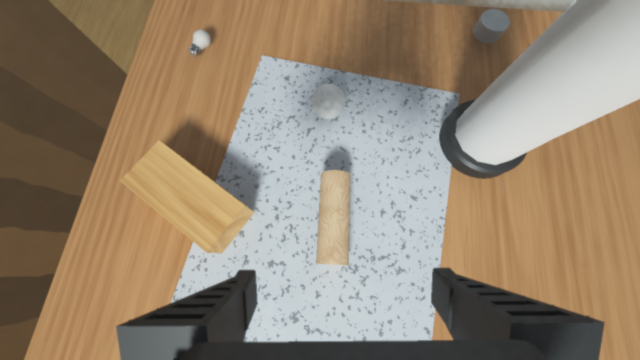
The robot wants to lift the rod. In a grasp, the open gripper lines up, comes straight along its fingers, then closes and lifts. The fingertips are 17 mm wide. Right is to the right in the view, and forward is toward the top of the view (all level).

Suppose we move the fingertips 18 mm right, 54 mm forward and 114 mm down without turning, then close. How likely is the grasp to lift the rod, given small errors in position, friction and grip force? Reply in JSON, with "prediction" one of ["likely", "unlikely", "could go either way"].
{"prediction": "likely"}
